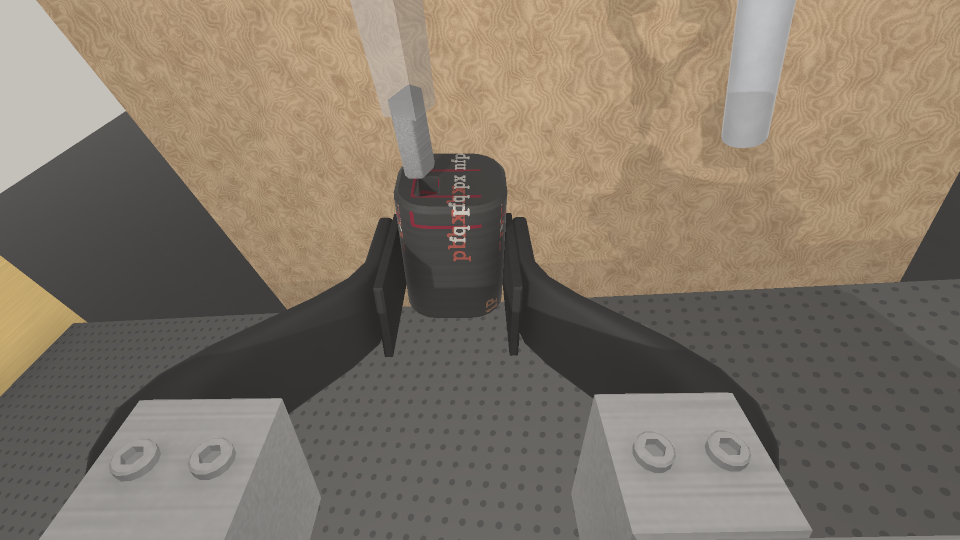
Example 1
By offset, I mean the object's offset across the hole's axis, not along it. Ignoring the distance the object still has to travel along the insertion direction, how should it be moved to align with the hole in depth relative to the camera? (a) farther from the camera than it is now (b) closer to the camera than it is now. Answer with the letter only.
b
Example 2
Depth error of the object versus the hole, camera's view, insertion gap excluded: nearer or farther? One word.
farther
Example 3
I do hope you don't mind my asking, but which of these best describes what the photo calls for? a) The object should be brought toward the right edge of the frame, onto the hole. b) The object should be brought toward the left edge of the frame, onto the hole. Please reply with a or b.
a
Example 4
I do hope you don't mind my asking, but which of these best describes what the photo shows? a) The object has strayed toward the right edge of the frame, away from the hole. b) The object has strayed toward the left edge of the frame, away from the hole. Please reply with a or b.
b
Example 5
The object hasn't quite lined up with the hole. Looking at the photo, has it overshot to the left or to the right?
It has overshot to the left.
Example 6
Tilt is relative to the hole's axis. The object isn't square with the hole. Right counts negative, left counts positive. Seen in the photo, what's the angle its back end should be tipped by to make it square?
-5°
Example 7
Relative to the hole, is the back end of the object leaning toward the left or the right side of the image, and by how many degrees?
Toward the left side, 5 degrees
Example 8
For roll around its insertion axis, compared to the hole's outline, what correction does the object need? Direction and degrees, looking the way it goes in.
Counterclockwise 26°
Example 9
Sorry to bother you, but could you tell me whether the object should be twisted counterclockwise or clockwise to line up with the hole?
Counterclockwise
